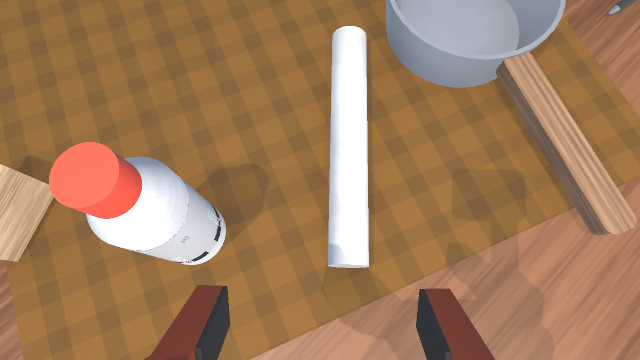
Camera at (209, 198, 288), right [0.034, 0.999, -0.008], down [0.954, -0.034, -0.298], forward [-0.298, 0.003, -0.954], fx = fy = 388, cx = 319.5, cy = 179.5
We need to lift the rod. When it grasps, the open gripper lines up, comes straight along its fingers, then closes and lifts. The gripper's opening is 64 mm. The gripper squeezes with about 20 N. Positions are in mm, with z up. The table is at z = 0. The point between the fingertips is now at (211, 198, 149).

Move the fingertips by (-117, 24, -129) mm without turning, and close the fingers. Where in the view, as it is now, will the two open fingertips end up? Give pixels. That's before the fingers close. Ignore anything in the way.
(307, 138) and (392, 139)

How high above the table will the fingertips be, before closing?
20 mm

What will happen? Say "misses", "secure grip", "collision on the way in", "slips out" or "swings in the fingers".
secure grip

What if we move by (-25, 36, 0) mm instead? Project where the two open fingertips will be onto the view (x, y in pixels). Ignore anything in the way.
(331, 229) and (510, 231)

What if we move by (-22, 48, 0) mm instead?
(365, 234) and (544, 236)

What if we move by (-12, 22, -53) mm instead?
(300, 276) and (434, 278)
